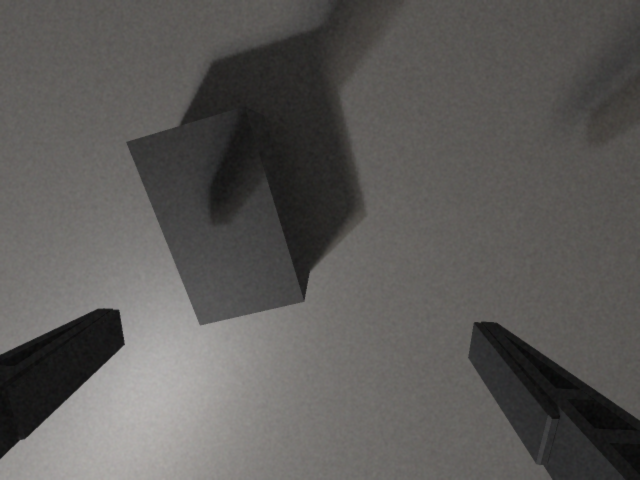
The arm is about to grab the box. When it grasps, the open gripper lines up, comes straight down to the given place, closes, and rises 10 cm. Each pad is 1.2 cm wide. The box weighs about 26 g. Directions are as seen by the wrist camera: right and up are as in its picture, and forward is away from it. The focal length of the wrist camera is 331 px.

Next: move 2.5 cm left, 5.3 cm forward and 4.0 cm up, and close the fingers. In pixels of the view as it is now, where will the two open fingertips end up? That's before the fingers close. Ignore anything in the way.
(136, 210) and (360, 215)

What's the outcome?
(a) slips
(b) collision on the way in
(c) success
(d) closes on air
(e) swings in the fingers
c

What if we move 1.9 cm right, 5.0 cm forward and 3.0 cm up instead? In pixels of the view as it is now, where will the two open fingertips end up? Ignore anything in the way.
(230, 230) and (460, 236)

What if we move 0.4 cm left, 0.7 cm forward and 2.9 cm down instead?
(123, 411) and (445, 426)
